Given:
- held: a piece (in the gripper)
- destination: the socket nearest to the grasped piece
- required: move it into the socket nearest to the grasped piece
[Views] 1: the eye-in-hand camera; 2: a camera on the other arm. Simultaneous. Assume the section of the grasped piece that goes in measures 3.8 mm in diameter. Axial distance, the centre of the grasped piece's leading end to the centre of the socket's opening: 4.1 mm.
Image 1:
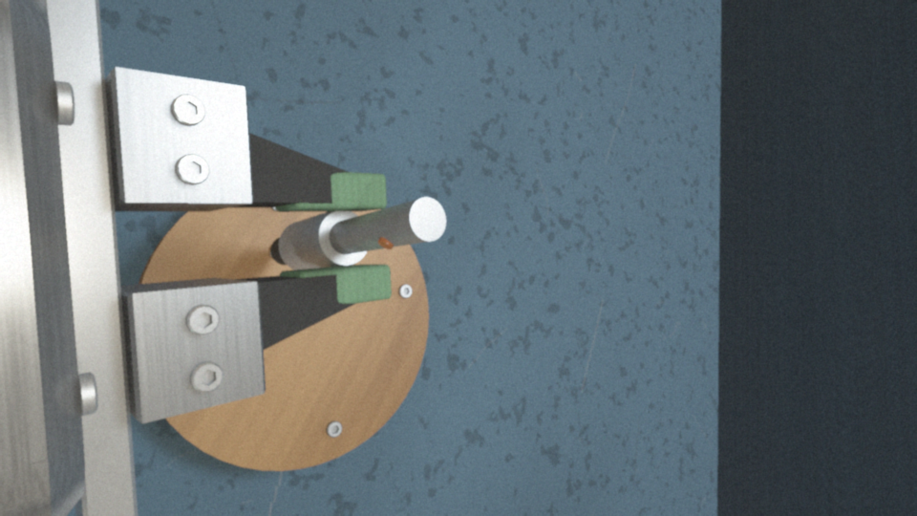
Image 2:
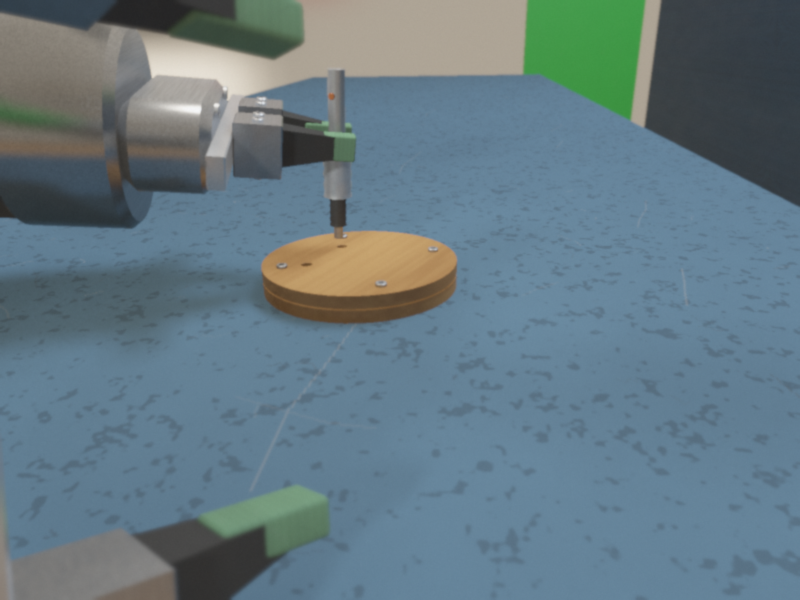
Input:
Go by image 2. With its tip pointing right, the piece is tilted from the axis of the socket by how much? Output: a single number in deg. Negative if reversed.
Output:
-2
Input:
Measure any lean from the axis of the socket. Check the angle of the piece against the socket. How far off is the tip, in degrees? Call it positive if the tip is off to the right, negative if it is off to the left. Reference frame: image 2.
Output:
-2°
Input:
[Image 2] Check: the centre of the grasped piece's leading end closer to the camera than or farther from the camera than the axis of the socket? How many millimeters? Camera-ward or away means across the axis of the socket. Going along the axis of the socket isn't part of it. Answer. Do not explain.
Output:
0.6 mm closer
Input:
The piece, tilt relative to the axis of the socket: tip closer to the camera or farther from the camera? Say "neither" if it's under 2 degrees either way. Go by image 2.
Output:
neither
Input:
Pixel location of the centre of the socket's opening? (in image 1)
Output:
(277, 251)
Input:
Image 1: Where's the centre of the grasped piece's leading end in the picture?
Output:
(277, 252)
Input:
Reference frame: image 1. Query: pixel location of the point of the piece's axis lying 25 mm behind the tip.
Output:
(317, 243)
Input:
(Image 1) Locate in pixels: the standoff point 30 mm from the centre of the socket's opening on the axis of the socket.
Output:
(319, 237)
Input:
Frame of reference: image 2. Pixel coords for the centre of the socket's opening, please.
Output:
(341, 246)
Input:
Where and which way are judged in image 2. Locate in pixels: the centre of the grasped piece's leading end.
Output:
(338, 237)
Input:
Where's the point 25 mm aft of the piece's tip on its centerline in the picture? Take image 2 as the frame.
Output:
(337, 178)
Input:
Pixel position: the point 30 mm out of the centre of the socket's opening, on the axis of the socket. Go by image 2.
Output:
(338, 175)
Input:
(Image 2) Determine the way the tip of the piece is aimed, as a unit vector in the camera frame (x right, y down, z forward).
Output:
[-0.03, 0.91, 0.41]
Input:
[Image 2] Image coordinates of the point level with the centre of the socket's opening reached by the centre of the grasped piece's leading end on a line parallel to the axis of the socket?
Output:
(339, 246)
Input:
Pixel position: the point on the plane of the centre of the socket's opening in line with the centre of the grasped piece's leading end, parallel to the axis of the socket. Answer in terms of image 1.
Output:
(272, 254)
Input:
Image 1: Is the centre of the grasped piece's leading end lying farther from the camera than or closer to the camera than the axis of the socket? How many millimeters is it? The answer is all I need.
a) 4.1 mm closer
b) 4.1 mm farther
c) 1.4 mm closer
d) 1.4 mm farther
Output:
c
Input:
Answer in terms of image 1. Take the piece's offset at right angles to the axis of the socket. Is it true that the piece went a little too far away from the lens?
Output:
No
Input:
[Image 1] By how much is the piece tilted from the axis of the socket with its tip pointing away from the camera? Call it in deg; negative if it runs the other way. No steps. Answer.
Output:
-2
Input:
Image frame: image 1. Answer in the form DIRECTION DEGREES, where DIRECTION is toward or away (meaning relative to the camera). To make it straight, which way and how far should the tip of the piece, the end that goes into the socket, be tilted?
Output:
away 2
